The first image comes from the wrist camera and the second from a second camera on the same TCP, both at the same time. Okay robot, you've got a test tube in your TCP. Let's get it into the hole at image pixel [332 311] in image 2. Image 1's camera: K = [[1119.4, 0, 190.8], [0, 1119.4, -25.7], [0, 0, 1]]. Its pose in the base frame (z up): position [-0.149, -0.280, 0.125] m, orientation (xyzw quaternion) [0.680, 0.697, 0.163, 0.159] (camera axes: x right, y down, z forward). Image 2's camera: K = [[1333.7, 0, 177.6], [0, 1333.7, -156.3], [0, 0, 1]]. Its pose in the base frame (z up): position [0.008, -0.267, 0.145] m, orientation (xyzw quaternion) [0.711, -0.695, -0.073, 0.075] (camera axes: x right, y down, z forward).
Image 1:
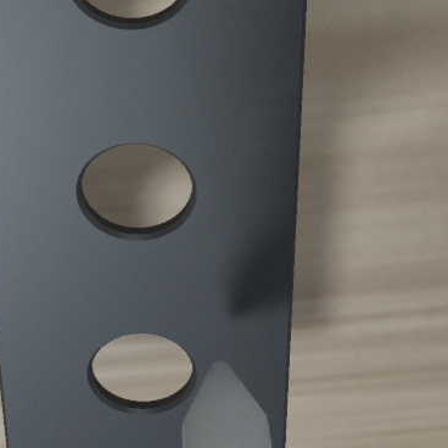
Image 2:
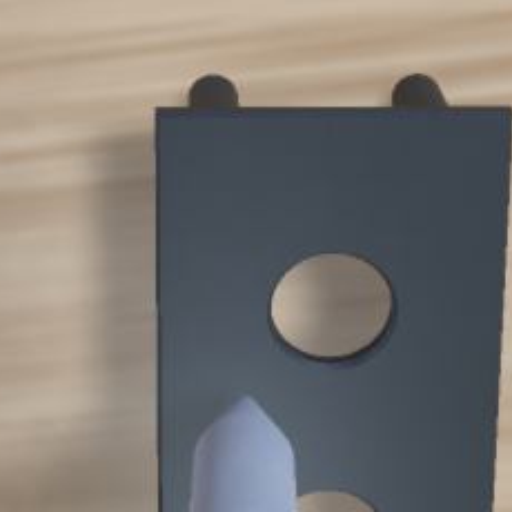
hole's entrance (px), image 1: (142, 375)
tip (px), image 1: (219, 368)
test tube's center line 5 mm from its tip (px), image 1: (223, 407)
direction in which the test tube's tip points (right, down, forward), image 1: [-0.05, -0.45, 0.89]
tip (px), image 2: (243, 406)
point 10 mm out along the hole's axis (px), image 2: (346, 378)
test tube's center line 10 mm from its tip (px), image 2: (243, 482)
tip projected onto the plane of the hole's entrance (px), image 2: (241, 372)
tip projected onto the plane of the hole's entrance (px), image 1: (218, 332)
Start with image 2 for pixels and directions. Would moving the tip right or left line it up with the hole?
right
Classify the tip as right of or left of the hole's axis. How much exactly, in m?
left, 0.0089 m
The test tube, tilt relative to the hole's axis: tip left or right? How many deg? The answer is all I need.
right, 3 degrees
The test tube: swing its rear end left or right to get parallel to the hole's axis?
right
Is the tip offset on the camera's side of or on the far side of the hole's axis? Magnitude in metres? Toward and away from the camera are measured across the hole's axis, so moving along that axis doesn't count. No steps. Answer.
far side, 0.0049 m
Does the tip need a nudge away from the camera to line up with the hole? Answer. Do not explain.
no
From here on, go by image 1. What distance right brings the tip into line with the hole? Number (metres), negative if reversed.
-0.0081
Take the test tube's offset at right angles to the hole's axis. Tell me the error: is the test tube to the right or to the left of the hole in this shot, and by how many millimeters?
To the right, 8.1 millimeters
